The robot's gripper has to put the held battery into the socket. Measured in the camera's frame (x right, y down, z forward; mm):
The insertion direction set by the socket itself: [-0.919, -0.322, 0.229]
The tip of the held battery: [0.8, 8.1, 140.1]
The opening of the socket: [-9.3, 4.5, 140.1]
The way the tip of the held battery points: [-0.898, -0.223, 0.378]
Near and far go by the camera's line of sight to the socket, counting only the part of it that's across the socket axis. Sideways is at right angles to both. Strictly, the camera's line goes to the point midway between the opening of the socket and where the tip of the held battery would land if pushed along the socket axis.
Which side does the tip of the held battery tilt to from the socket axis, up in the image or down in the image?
down
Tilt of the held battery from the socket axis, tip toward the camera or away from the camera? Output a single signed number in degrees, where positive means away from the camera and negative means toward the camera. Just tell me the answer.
9
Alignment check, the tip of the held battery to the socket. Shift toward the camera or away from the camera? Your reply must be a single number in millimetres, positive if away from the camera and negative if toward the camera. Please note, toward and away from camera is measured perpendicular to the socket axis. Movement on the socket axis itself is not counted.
-2
